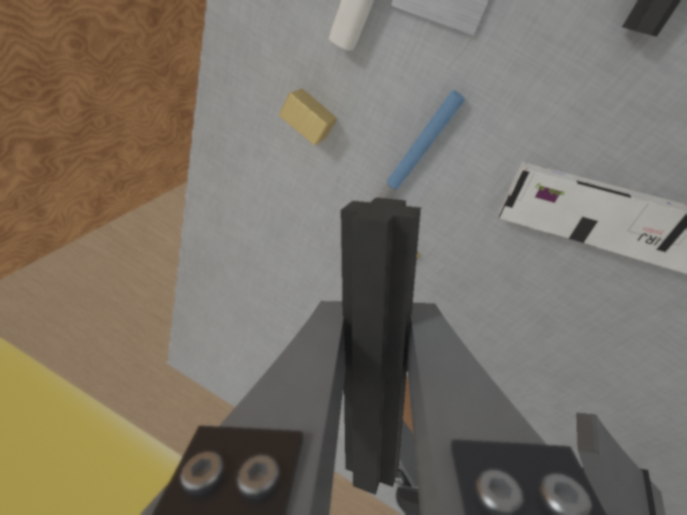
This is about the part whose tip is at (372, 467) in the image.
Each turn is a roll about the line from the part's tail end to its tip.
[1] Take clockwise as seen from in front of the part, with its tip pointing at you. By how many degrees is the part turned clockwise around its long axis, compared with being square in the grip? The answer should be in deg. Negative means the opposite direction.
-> -17
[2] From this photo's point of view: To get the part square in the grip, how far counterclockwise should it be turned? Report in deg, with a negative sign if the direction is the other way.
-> 17
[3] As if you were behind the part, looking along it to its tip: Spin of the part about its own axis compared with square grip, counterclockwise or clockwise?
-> Clockwise
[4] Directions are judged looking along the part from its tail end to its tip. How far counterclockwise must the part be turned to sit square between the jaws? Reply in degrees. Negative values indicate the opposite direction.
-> 17
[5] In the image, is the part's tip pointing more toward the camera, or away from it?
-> Away
